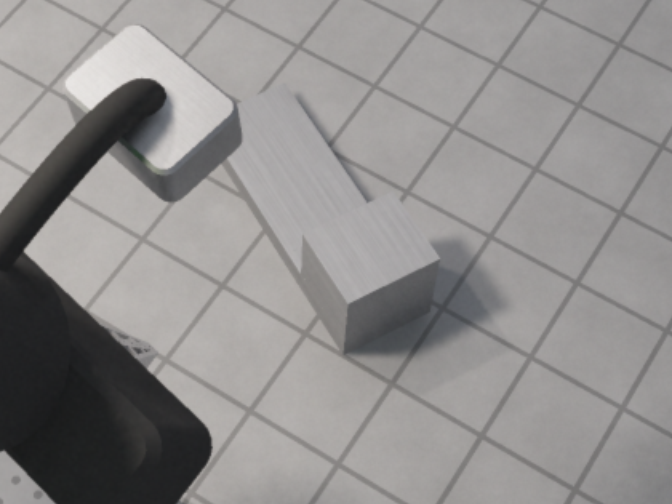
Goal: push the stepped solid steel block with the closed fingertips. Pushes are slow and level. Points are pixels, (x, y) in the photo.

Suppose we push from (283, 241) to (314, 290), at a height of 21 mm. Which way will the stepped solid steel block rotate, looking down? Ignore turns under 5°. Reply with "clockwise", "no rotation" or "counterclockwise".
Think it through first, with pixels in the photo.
In the photo, it goes mostly down.
The center of mass is at (336, 235).
The push's line passes left of the center of mass.
Pushing down, left of the center of mass, turns it counterclockwise.
Answer: counterclockwise
